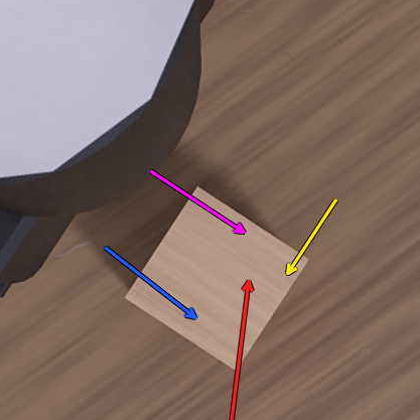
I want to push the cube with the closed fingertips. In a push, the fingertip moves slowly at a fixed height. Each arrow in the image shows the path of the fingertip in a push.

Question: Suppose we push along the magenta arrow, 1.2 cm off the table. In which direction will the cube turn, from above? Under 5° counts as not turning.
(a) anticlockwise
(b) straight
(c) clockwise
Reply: c
